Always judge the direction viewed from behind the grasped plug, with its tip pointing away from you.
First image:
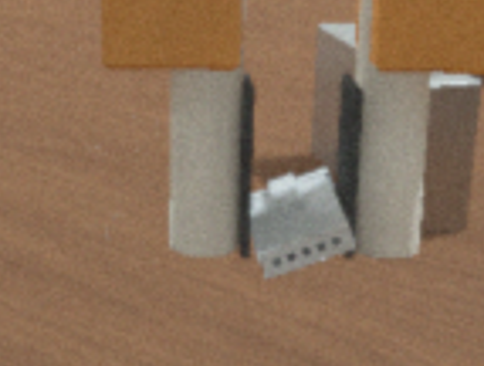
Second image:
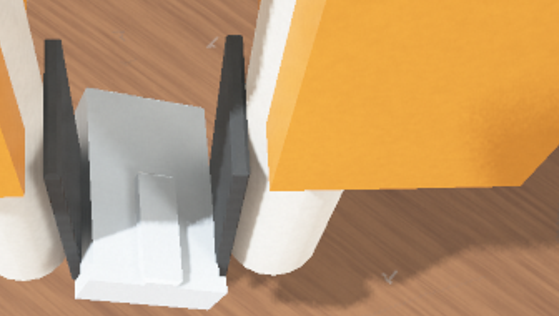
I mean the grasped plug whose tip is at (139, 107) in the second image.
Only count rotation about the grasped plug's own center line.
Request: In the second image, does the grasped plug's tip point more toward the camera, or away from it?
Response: away

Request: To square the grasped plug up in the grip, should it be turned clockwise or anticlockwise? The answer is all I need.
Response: anticlockwise

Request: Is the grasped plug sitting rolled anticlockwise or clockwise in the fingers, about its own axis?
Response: clockwise
